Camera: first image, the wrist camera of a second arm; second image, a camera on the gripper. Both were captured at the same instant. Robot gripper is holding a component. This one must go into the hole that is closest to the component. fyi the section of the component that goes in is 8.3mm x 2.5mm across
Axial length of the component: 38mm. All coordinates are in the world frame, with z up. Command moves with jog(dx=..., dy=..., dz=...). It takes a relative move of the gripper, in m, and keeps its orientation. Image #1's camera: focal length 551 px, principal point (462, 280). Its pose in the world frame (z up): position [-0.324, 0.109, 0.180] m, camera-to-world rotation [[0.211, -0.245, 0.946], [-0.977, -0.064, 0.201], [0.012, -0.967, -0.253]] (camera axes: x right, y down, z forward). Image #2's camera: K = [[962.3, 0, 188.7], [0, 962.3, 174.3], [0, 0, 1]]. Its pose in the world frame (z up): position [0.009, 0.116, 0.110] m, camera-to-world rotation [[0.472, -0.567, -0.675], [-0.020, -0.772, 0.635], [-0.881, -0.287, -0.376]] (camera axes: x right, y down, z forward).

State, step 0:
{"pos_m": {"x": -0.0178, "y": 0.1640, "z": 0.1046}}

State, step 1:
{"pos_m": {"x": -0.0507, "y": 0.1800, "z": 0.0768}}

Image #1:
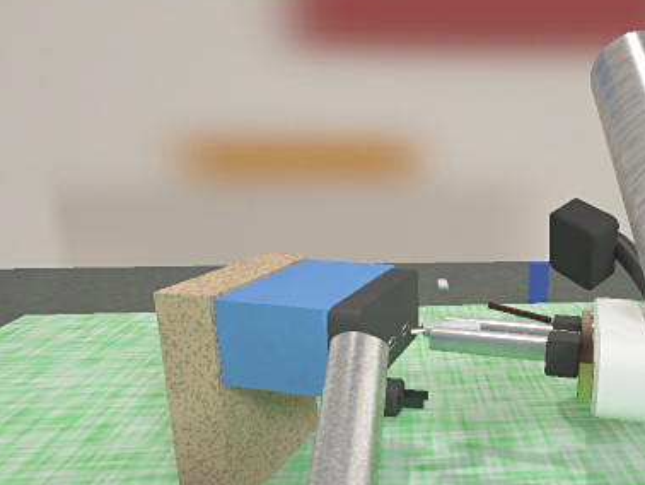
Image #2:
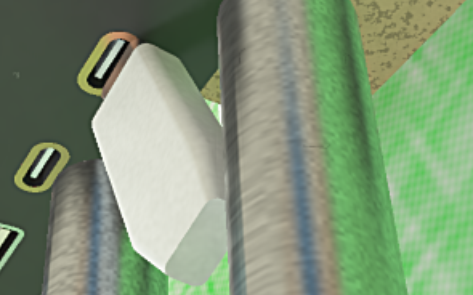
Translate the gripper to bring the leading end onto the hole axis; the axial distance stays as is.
jog(dx=-0.0016, dy=0.0000, dz=0.0013)
